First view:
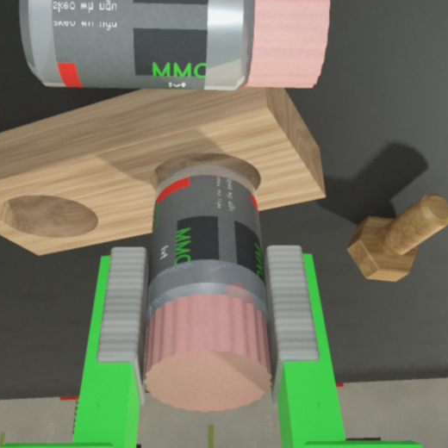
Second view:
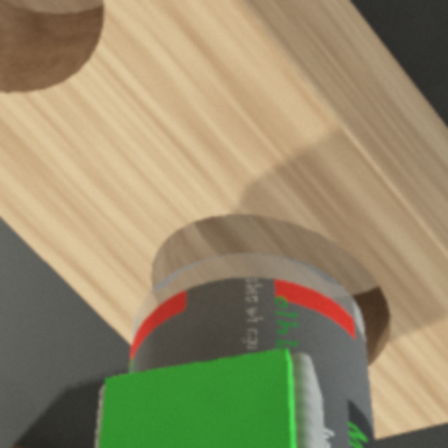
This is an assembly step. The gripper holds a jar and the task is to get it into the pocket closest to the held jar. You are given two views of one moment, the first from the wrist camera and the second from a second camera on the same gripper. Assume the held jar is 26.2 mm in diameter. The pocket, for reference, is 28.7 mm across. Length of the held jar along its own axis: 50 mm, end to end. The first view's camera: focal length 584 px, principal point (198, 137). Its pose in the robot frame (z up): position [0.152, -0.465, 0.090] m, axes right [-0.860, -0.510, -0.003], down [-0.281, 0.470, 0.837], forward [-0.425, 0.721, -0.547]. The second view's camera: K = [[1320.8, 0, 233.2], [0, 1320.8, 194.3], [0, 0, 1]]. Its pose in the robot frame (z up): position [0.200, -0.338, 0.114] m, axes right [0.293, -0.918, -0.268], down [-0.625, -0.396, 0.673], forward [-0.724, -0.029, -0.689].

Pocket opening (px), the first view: (205, 181)
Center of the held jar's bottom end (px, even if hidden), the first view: (205, 195)
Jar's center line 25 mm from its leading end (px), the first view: (206, 275)
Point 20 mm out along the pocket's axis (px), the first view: (205, 254)
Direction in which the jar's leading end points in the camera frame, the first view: [0.00, -0.66, 0.76]
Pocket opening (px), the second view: (268, 304)
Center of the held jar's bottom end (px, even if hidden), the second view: (248, 324)
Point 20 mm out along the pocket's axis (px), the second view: (221, 442)
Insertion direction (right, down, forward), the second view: [0.27, -0.67, 0.69]
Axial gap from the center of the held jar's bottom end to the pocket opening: 3 mm
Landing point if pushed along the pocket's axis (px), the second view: (255, 303)
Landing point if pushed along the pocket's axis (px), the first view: (205, 184)

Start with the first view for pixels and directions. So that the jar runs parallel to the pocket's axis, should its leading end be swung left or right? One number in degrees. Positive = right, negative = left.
0

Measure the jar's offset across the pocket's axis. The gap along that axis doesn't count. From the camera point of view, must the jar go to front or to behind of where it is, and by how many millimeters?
To front, 2 mm

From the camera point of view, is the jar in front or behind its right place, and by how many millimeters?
Behind, 2 mm

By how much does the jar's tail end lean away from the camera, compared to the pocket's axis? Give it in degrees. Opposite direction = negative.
-16

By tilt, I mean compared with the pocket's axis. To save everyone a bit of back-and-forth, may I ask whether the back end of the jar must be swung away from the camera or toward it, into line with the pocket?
Away

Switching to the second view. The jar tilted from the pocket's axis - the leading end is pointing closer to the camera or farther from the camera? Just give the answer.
Farther

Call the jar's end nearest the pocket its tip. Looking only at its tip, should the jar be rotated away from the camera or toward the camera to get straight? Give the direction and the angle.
Toward the camera, 7°
